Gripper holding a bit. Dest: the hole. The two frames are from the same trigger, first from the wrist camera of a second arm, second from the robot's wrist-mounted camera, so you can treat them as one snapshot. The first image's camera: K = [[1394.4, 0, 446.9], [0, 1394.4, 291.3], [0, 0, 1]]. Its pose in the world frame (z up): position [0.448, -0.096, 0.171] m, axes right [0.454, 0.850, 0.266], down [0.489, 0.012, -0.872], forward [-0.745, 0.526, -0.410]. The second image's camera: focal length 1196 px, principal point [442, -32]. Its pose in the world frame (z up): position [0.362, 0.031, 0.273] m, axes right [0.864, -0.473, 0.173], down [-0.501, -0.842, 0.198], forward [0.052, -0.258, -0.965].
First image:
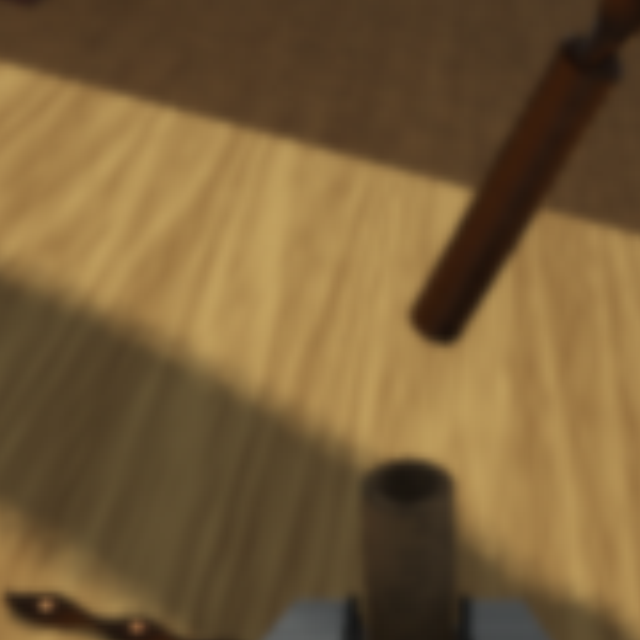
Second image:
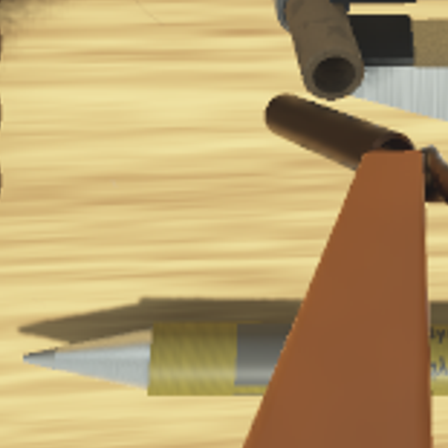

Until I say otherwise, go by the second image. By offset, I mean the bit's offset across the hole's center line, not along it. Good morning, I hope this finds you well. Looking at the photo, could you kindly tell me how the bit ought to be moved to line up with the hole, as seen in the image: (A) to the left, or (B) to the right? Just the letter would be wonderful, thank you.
B
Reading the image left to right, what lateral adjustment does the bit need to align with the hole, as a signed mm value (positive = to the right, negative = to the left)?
+8.7 mm
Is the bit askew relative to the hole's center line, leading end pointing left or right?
left
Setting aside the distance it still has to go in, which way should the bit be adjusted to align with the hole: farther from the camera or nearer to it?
Farther
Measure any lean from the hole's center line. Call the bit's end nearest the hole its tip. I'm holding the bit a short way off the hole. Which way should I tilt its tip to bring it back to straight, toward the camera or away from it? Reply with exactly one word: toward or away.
toward
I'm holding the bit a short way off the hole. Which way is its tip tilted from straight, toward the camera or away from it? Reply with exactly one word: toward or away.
away
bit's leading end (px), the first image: [433, 326]
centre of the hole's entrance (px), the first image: [407, 483]
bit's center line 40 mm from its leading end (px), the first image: [610, 27]
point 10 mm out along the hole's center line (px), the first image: [406, 402]
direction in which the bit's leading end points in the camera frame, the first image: [-0.39, 0.66, 0.65]
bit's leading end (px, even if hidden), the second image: [283, 114]
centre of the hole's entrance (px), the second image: [334, 75]
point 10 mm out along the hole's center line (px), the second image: [345, 110]
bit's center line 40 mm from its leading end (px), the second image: [405, 164]
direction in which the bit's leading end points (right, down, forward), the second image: [-0.46, -0.03, 0.88]
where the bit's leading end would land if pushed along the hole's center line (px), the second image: [273, 66]
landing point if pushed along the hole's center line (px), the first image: [433, 430]
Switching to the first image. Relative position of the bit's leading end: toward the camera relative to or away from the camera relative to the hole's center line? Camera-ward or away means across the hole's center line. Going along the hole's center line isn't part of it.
away
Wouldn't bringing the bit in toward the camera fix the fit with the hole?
Yes
